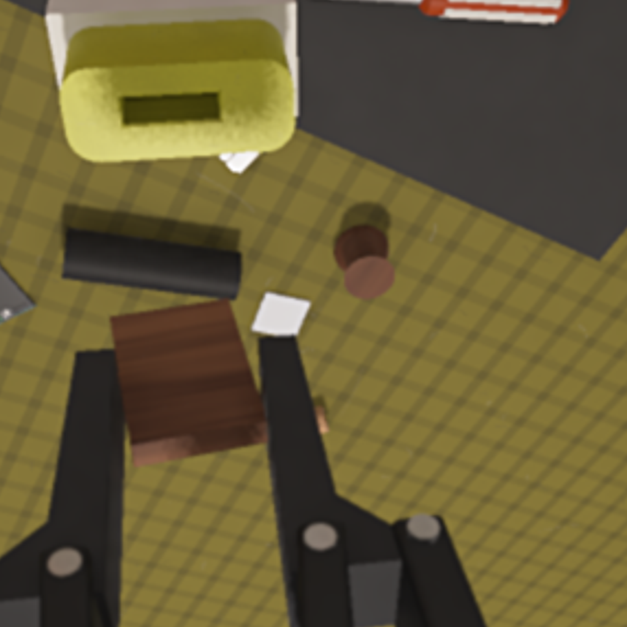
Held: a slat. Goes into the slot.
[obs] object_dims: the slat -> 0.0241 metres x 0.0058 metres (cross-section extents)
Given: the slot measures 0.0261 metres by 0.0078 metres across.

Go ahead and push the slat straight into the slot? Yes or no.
No. Tilt the slat's rear end 7 degrees left, pivoting on its tip. Shift the slat 0.0014 m right and 0.0036 m to the near side. Then slide it straight in.

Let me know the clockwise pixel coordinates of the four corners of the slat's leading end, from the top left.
(109, 315), (228, 297), (230, 320), (113, 338)

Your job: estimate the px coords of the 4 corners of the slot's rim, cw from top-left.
(119, 98), (218, 92), (220, 120), (123, 125)

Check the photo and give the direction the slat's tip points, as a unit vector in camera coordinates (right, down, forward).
[-0.25, -0.65, 0.72]

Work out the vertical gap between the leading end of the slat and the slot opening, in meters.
0.0856

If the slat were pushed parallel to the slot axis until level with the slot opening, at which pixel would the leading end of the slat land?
(165, 122)

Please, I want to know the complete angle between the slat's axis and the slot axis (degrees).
7
